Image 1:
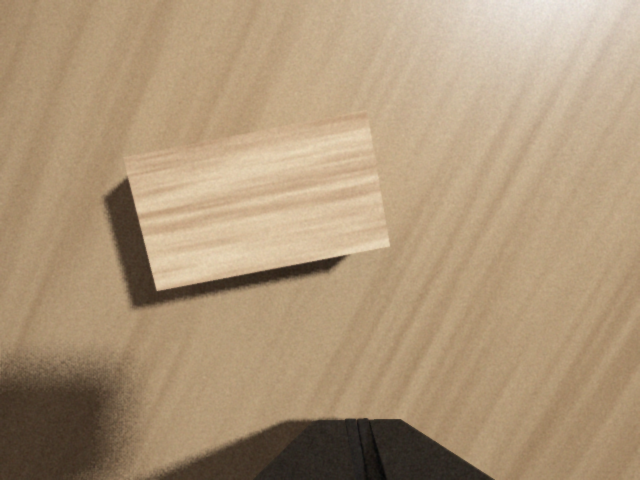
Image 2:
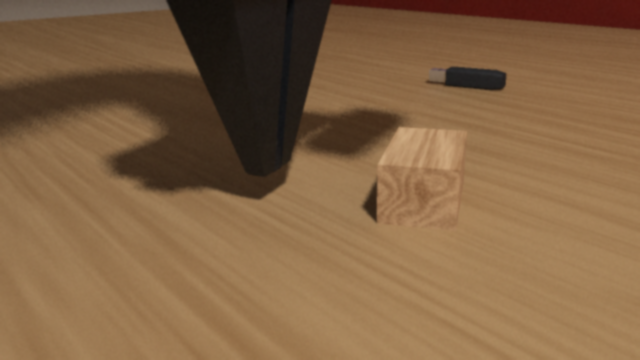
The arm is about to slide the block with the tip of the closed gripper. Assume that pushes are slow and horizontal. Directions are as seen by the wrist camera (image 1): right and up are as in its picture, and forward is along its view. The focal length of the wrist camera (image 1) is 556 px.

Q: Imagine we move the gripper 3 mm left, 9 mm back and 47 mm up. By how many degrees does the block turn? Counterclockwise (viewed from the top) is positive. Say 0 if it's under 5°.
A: 19

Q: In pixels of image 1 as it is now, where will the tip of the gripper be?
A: (345, 210)

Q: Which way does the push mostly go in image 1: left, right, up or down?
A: up
